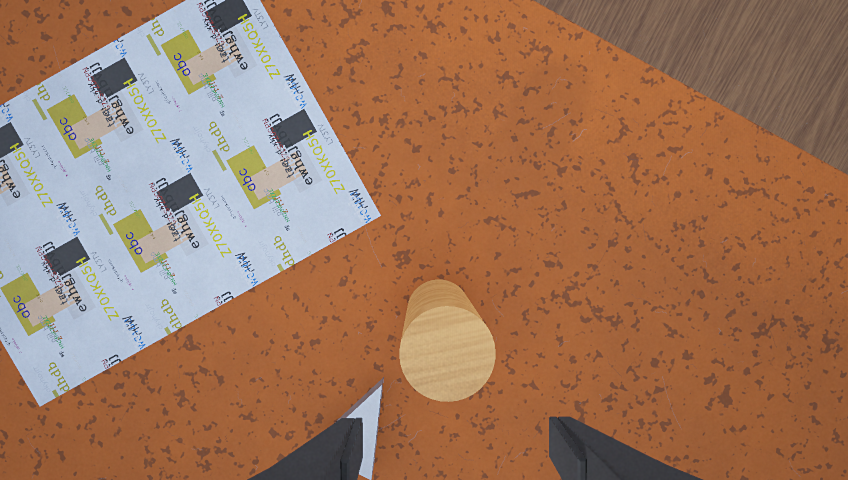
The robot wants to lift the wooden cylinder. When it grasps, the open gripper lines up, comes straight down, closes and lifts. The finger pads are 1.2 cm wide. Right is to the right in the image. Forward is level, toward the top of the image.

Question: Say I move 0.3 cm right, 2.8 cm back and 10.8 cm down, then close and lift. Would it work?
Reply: No.

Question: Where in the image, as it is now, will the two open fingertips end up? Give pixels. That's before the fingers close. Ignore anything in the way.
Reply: [395, 392] and [496, 392]

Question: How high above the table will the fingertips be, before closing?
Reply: 8.7 cm

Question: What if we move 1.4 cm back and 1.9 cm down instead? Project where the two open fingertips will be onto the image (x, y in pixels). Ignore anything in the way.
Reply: [371, 451] and [533, 450]
